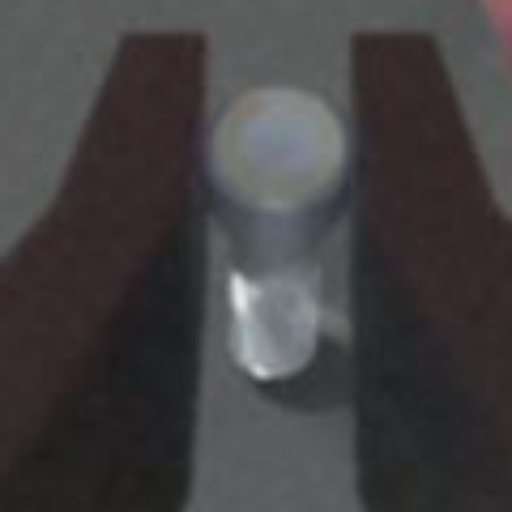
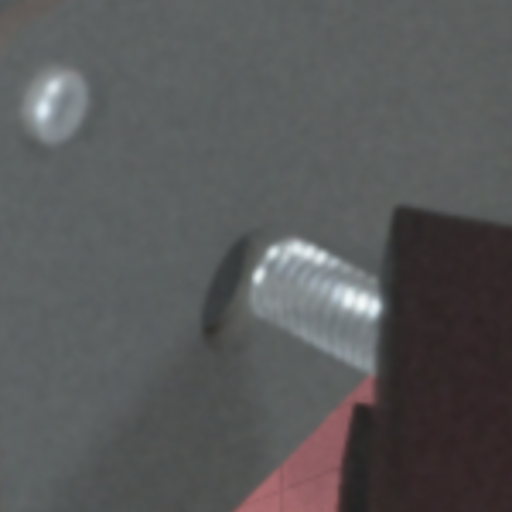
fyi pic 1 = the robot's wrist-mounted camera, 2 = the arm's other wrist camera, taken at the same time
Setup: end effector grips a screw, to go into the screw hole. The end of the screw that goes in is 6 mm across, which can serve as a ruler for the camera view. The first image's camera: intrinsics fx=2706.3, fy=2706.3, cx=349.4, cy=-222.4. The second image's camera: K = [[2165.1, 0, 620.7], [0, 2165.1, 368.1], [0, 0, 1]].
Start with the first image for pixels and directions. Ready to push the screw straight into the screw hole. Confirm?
No. Swing the screw's tail end 7 degrees to the far side, pivoting on its tip. Move the screw 2.5 mm right and 0.6 mm to the far side. Then push it straight in.
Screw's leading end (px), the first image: (272, 339)
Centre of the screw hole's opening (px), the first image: (309, 359)
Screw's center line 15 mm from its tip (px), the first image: (276, 219)
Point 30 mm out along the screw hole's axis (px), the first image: (312, 60)
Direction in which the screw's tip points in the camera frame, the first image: [-0.04, 0.67, 0.74]
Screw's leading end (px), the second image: (276, 276)
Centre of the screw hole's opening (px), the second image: (238, 290)
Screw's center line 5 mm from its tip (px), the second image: (333, 305)
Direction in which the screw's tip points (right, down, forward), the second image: [-0.83, -0.42, 0.36]
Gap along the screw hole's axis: 3.0 mm
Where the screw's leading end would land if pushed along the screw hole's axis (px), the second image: (239, 260)
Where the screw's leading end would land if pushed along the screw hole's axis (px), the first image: (272, 367)

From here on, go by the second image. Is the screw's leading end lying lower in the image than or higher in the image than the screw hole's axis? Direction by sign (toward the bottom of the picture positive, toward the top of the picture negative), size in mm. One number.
-1.9

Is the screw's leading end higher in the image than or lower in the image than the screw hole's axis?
Higher
